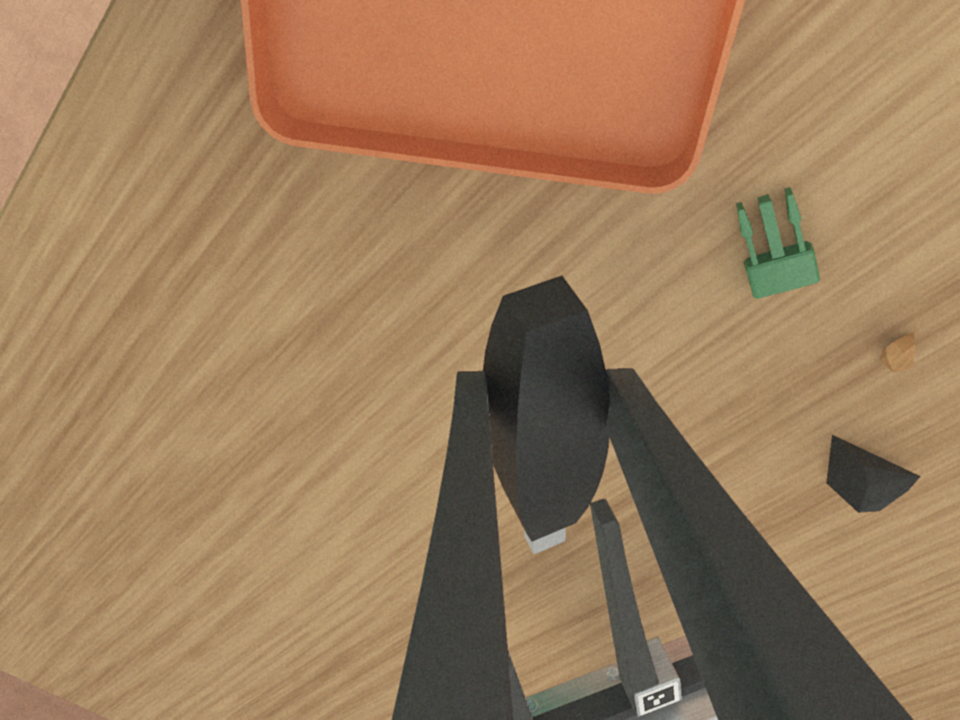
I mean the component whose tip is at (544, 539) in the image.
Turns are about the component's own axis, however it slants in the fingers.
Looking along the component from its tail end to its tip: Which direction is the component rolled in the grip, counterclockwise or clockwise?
counterclockwise
